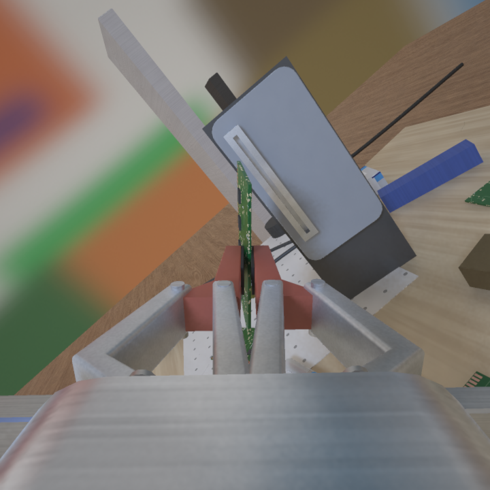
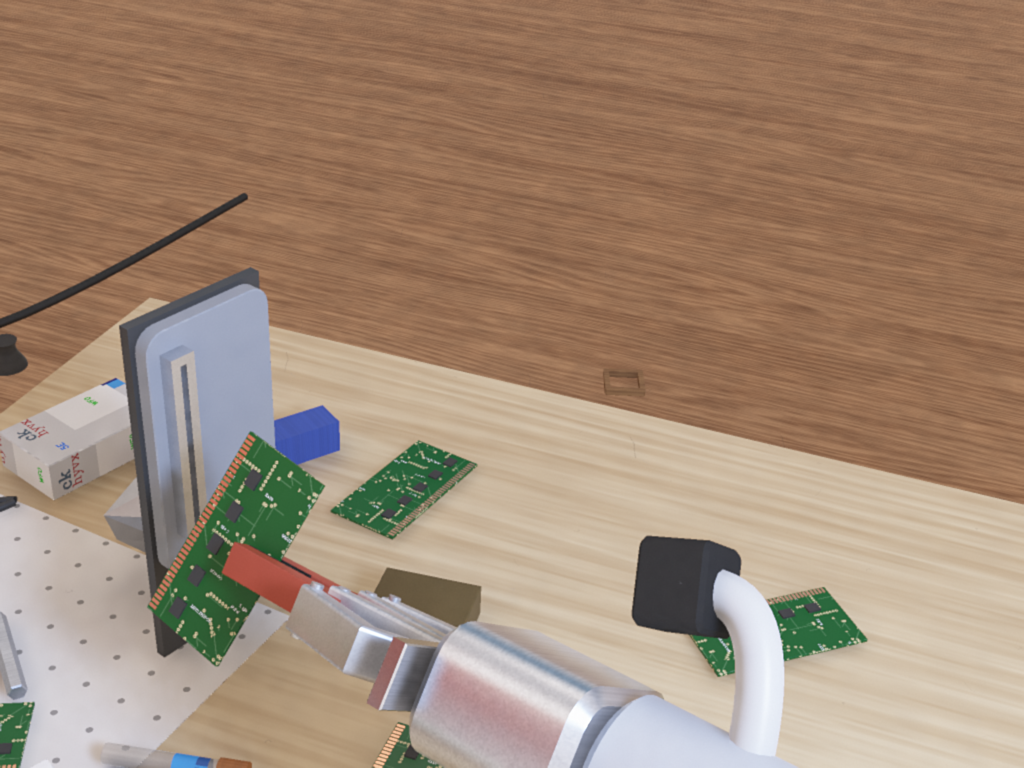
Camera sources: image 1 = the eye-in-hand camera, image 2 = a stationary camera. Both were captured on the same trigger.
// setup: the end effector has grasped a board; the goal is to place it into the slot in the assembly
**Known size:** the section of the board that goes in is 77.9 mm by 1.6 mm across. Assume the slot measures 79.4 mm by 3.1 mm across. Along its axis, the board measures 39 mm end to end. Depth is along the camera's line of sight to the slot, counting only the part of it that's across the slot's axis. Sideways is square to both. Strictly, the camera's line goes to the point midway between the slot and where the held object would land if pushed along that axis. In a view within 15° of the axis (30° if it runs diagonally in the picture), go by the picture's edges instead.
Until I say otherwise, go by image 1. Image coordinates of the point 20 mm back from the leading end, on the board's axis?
(244, 248)
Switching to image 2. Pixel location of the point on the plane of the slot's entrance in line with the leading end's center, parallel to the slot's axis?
(133, 478)
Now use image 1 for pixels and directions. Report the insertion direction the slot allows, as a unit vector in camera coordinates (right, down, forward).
[-0.05, -0.35, 0.94]
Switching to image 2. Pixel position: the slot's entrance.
(191, 449)
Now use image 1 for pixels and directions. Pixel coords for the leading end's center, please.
(239, 231)
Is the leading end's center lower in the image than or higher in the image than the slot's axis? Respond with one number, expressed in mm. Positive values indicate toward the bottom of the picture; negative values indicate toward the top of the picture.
17.3
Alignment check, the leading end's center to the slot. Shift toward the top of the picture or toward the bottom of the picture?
Up
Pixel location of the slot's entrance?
(273, 187)
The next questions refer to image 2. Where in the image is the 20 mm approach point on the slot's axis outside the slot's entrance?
(224, 468)
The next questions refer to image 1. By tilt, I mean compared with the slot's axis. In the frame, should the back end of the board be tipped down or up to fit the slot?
up
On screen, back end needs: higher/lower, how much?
Higher, 7°
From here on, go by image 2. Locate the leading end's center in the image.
(199, 519)
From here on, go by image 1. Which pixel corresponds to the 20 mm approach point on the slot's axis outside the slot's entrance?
(277, 193)
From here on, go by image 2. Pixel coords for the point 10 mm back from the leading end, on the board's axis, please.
(216, 533)
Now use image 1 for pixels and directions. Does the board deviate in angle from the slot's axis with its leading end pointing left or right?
Left
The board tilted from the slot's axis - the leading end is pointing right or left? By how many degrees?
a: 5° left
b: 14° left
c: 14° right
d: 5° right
a
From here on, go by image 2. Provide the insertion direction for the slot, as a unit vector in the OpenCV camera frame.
[-0.77, -0.36, 0.52]
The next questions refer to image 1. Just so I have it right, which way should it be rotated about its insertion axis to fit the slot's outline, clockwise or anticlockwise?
Anticlockwise
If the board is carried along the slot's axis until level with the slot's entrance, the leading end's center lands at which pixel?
(238, 213)
